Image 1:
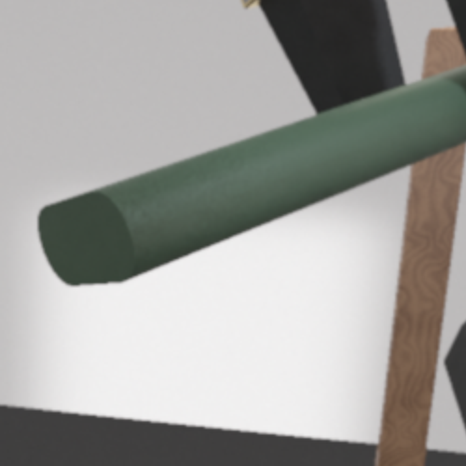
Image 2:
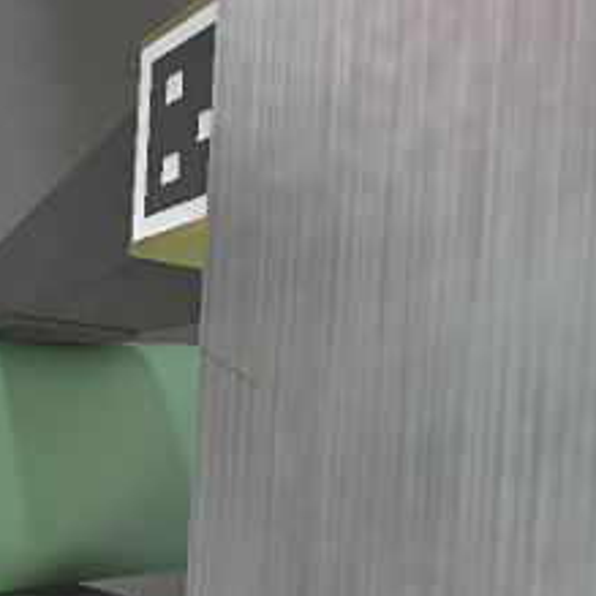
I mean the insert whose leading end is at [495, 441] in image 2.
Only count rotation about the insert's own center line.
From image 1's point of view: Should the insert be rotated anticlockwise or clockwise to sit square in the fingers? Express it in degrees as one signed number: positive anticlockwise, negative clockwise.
8
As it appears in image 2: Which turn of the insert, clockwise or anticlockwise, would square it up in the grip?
Clockwise
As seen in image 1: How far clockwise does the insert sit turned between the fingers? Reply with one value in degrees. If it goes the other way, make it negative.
8
